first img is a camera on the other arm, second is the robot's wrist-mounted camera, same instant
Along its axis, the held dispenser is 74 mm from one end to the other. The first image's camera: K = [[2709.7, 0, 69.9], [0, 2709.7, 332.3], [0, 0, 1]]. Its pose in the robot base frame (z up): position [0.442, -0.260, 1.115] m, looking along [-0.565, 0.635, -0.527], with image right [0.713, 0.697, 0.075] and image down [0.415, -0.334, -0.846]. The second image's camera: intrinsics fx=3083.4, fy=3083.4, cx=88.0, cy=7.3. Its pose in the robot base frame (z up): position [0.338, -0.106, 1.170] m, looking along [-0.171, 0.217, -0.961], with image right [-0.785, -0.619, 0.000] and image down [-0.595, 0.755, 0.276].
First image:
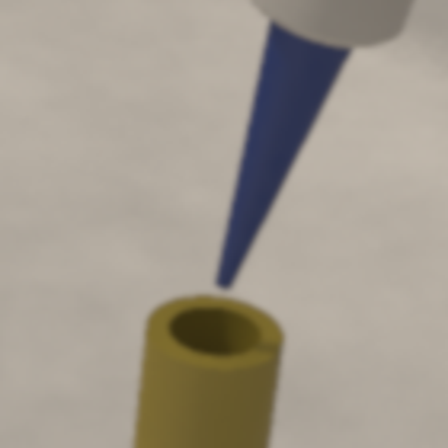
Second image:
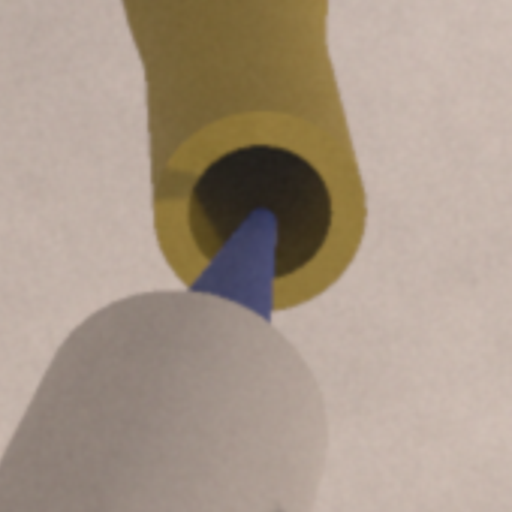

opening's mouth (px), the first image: (214, 331)
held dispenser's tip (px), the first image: (223, 285)
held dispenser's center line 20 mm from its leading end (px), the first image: (276, 132)
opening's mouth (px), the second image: (260, 213)
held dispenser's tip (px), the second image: (261, 222)
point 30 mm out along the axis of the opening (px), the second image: (284, 370)
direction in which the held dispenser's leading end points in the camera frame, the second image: [0.19, -0.28, 0.94]
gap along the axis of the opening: 7.2 mm
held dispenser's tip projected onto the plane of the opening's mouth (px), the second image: (256, 188)
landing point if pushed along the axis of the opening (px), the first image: (216, 340)
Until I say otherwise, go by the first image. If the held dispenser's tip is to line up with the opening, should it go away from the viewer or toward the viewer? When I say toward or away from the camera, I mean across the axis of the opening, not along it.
away
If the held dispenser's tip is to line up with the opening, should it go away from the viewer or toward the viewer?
away
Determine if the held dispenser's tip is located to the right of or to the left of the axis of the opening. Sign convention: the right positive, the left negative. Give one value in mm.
0.3
